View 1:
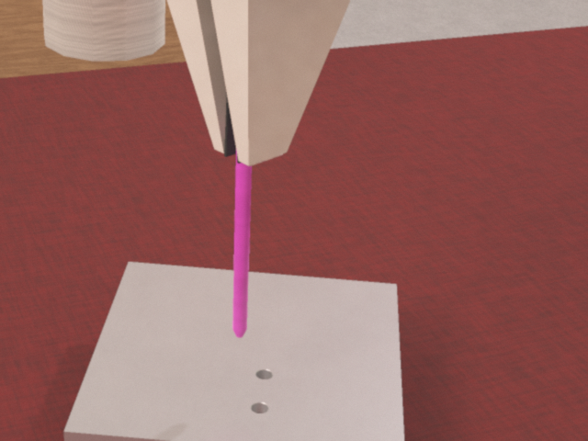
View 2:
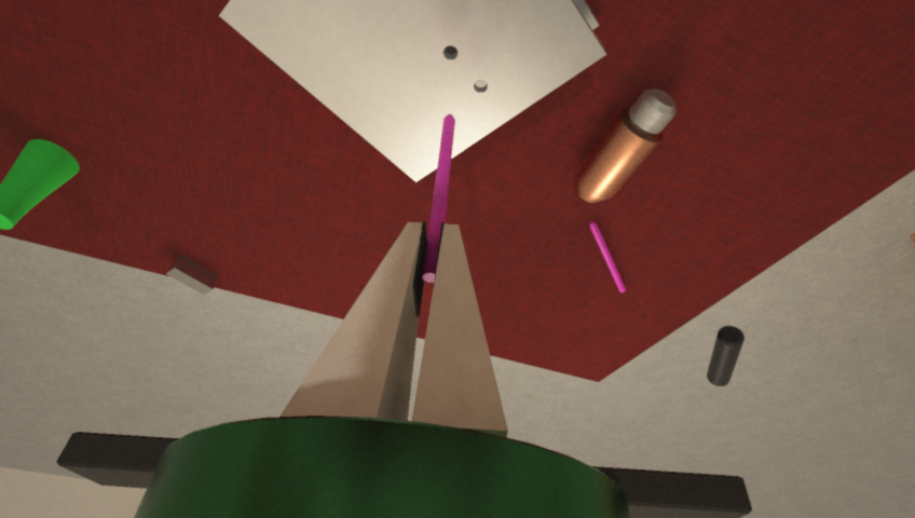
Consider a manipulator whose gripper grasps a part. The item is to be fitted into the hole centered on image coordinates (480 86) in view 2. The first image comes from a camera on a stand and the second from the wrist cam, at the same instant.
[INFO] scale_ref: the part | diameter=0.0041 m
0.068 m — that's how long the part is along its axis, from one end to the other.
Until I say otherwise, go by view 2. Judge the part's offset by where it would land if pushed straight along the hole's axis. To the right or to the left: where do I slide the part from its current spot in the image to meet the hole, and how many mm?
To the right, 10 mm

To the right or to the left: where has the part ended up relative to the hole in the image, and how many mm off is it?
To the left, 10 mm

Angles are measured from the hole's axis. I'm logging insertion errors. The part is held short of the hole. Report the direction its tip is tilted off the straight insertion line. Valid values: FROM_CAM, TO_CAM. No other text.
TO_CAM
